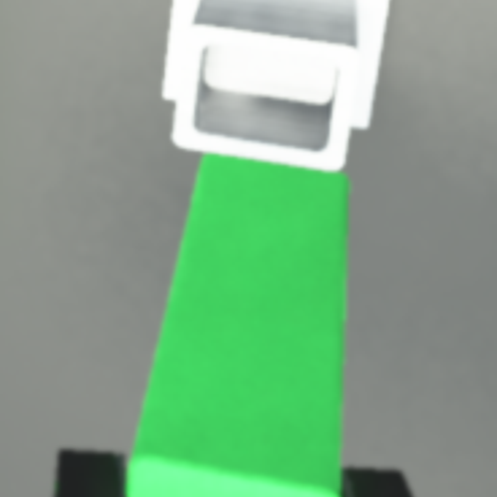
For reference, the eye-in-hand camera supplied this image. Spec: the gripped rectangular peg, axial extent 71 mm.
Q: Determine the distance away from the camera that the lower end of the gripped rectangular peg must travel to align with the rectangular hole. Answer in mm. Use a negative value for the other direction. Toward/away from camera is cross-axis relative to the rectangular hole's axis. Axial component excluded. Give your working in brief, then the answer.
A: Tip at (270, 208), rectangular hole at (264, 98)
Gap along the axis ≈ 21.6 mm
Pushed straight in, it lands at (278, 144)
Its miss has a component of 43.0 px farther from the camera
Scale that way ≈ 5.92 px/mm
Offset = 43.0 / 5.92 = 7.3 mm
Answer: -7.3
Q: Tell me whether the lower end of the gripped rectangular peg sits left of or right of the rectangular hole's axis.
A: right
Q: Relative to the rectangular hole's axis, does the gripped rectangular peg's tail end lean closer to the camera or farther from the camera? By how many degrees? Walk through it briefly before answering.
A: Tip at (270, 208)
50 mm back along its center line: (242, 412)
If it were straight, that would be at (242, 412)
The difference has a component of 0.0 px farther from the camera
At about 7.58 px/mm, that's 0.0 / 7.58 = 0.0 mm
Its tail end leans asin(0.0 / 50) = 0° that way
Answer: 0°
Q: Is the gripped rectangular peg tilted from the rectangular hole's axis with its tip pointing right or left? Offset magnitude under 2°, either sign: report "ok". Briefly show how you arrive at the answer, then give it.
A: Tip at (270, 208)
50 mm back along its center line: (242, 412)
If it were straight, that would be at (242, 412)
The difference has a component of 0.0 px right
At about 9.02 px/mm, that's 0.0 / 9.02 = 0.0 mm
Its tail end leans asin(0.0 / 50) = 0° that way
Answer: ok
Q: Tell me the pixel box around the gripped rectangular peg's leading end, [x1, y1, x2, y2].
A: [191, 149, 351, 266]
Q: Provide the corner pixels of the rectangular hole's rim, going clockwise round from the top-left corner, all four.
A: (201, 42), (340, 62), (326, 153), (191, 132)
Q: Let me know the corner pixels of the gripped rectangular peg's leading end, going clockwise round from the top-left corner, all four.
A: (203, 149), (351, 172), (336, 266), (191, 242)
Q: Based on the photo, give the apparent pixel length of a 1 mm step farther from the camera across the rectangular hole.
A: 6.0
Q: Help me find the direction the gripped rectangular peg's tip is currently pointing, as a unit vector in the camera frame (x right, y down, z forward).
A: [0.20, -0.31, 0.93]
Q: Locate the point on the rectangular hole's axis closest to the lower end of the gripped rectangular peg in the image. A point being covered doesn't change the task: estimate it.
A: (254, 158)
